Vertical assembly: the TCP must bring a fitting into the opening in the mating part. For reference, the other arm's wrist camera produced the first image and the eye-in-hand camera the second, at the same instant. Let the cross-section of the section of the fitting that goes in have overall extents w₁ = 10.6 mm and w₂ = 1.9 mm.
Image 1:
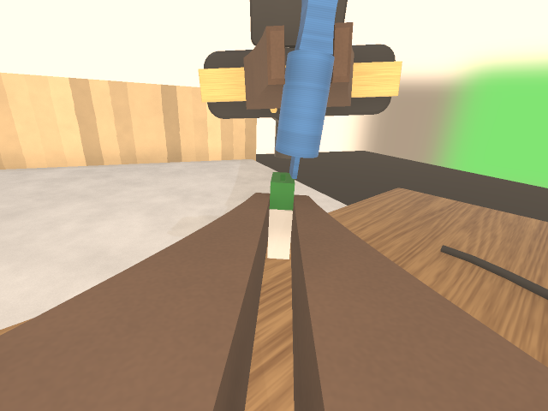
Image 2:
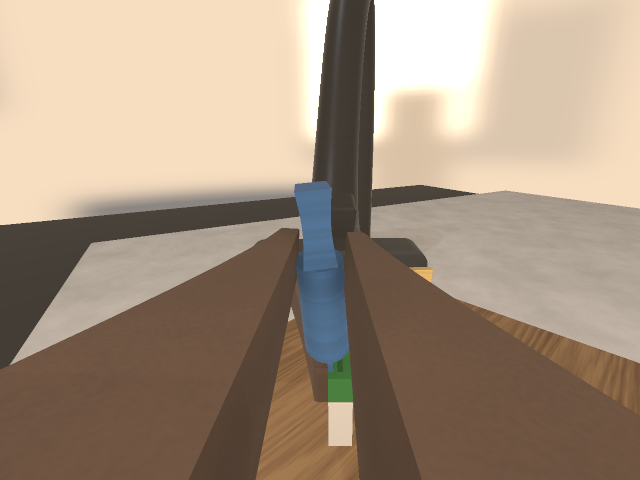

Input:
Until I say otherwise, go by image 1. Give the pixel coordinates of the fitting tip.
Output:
(292, 175)
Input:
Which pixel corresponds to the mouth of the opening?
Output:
(283, 177)
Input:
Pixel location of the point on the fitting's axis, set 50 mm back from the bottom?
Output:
(313, 35)
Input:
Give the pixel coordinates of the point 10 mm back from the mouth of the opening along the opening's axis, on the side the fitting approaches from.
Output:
(284, 152)
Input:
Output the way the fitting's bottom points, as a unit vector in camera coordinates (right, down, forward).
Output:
[-0.12, 0.93, 0.34]
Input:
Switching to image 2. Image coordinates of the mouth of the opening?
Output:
(339, 361)
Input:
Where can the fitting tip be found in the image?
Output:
(329, 362)
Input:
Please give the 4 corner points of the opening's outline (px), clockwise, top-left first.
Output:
(336, 352), (341, 352), (343, 371), (337, 371)
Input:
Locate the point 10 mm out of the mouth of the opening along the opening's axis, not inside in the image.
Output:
(339, 340)
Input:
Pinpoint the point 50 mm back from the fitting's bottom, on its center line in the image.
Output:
(317, 239)
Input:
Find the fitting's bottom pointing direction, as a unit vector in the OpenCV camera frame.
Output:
[0.09, 0.95, 0.30]
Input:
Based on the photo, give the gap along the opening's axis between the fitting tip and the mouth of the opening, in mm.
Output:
1 mm
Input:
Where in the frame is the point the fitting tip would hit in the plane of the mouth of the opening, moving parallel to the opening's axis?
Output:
(329, 363)
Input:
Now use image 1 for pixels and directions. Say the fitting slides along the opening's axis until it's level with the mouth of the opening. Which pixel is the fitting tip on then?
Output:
(292, 177)
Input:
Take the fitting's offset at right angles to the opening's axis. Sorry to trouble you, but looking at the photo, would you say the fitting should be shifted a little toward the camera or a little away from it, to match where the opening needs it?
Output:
toward
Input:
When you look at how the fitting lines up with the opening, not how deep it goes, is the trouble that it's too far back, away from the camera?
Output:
Yes
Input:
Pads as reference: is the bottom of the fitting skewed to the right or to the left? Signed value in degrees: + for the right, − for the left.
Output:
-9
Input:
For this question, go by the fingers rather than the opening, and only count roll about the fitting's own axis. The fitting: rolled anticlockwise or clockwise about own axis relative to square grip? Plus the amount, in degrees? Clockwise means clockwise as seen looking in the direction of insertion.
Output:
anticlockwise, 5 degrees
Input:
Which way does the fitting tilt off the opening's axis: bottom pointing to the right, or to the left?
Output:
left
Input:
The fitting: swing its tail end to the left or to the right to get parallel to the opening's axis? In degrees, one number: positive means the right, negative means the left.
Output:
-4
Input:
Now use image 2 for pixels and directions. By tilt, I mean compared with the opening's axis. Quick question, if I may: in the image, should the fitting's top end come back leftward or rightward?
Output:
It should come back 4° rightward.
